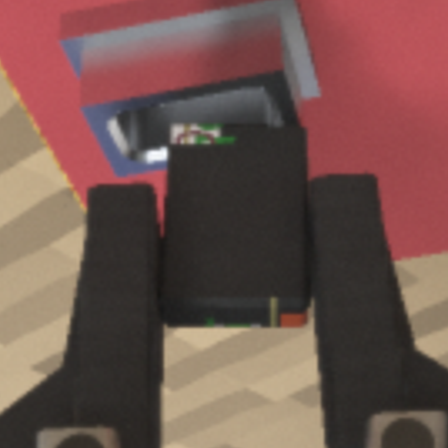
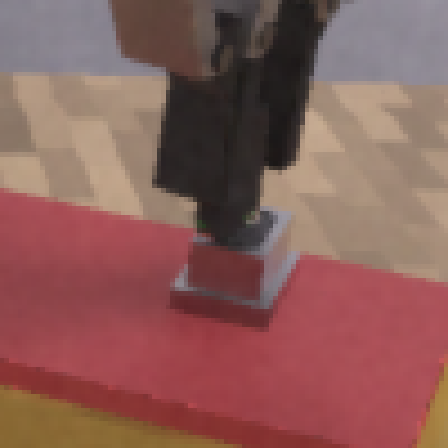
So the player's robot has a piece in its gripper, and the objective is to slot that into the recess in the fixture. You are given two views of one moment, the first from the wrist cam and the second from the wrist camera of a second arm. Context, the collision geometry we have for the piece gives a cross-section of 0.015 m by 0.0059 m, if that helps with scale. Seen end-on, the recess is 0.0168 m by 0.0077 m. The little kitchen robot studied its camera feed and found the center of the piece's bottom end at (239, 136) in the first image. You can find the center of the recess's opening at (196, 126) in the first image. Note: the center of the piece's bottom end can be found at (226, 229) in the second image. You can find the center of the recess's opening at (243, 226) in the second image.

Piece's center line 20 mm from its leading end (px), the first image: (234, 300)
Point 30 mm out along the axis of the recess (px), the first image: (203, 376)
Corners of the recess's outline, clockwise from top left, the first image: (111, 118), (263, 90), (278, 134), (132, 160)
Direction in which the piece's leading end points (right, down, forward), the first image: [0.01, -0.81, 0.58]
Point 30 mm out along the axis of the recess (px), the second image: (265, 65)
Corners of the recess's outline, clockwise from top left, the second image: (234, 205), (276, 214), (253, 248), (210, 239)
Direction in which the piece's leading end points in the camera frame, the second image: [-0.04, 0.95, 0.30]
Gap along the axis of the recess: 0.7 mm
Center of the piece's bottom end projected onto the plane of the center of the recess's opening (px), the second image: (225, 232)
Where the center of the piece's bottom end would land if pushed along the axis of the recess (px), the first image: (238, 131)
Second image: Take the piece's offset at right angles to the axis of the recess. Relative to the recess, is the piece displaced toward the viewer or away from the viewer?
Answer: Toward the viewer
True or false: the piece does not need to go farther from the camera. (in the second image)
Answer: False
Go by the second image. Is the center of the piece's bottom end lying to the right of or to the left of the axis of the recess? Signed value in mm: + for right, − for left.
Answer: -2.9
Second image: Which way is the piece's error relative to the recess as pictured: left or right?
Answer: Left
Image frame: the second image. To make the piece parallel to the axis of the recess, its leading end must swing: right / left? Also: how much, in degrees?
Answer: Left, 2°
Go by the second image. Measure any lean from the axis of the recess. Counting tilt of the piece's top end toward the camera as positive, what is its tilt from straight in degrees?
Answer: -5°
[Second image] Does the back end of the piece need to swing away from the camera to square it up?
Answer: No
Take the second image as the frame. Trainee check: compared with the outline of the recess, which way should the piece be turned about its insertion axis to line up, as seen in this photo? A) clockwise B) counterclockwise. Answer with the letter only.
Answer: B
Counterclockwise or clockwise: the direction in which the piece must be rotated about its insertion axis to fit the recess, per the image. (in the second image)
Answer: counterclockwise
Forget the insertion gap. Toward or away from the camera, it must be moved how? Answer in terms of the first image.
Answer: Toward the camera
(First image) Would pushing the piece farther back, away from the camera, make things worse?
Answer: Yes
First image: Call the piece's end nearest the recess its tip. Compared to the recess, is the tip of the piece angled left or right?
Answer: Right.
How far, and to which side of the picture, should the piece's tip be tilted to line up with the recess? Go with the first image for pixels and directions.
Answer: 4° to the left
